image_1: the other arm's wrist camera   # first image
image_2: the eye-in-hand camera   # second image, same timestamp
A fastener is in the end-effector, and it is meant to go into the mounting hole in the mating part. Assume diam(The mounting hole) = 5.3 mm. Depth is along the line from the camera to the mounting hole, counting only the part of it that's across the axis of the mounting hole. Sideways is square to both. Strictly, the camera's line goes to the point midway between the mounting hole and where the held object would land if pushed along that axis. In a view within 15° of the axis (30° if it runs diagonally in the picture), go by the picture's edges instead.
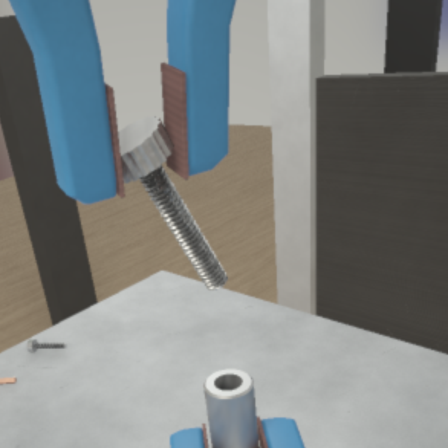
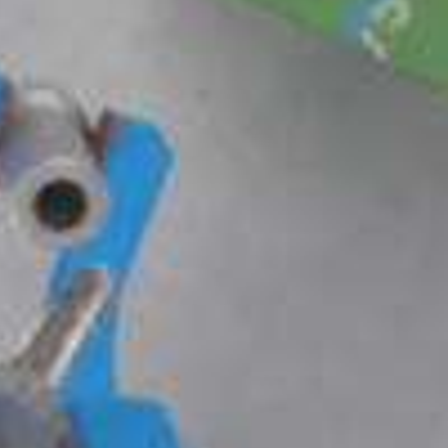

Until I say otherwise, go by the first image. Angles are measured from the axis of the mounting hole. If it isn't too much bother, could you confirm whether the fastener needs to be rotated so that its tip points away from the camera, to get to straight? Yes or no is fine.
No

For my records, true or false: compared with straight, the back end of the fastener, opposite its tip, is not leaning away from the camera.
True

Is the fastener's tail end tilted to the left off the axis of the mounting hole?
Yes

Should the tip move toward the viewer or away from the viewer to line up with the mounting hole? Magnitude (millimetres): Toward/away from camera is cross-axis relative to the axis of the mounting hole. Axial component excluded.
0 mm
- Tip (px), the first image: x=217, y=282
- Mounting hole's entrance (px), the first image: x=228, y=382
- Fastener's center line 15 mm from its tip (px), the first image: x=174, y=211
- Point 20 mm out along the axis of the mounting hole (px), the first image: x=217, y=282
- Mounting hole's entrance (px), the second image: x=60, y=205
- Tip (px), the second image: x=94, y=284
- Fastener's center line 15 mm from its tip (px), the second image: x=41, y=365
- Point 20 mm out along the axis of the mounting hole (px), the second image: x=93, y=285
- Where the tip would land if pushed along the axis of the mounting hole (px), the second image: x=61, y=205
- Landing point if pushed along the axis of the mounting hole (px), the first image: x=228, y=381

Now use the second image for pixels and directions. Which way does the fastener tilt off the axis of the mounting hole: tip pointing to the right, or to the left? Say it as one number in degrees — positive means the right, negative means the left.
23

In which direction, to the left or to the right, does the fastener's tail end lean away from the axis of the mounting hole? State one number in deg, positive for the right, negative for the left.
-23
